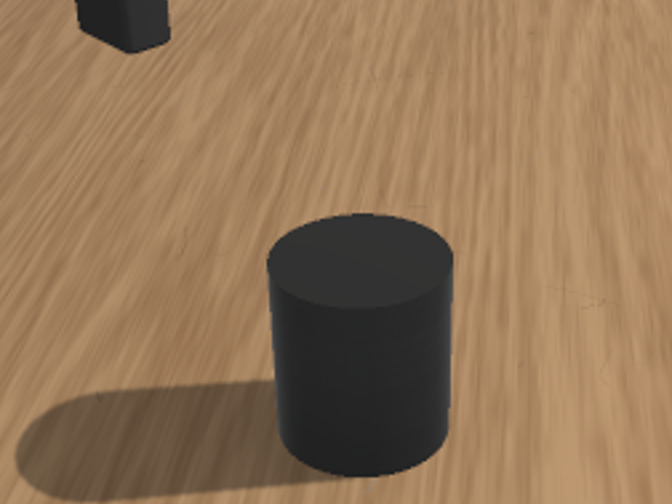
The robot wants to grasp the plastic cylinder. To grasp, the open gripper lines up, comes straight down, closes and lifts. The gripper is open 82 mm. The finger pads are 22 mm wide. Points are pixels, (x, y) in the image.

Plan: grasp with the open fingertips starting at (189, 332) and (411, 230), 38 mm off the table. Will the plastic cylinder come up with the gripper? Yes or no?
No
